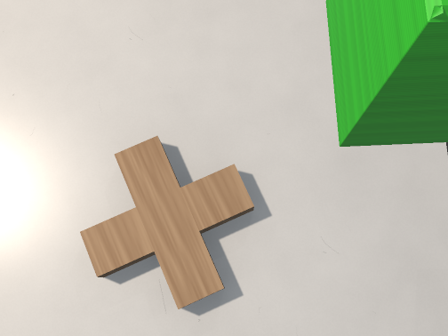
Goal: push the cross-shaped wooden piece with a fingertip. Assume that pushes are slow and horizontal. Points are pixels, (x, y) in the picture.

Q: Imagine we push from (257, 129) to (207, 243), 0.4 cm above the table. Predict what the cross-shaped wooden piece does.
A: It slides, and turns clockwise by about 40° (seen from above).

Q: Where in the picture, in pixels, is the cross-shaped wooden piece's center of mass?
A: (169, 220)

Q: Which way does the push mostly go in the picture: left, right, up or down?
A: down
